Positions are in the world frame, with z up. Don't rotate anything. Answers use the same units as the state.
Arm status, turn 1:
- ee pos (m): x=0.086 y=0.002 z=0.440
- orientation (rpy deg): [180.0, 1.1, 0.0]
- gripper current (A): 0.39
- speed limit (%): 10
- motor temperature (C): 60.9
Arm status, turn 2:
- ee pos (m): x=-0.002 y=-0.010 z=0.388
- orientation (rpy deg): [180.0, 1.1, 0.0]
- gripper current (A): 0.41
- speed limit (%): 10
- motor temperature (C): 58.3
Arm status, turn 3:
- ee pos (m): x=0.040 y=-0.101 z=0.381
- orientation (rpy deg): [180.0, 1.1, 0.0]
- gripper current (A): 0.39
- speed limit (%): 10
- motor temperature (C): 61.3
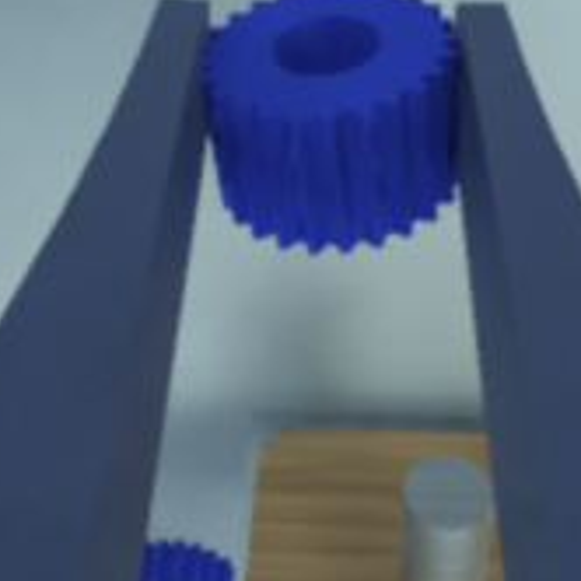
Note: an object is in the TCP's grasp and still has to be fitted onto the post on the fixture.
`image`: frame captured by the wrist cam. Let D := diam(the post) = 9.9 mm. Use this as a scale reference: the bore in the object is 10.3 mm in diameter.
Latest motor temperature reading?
61.3 C
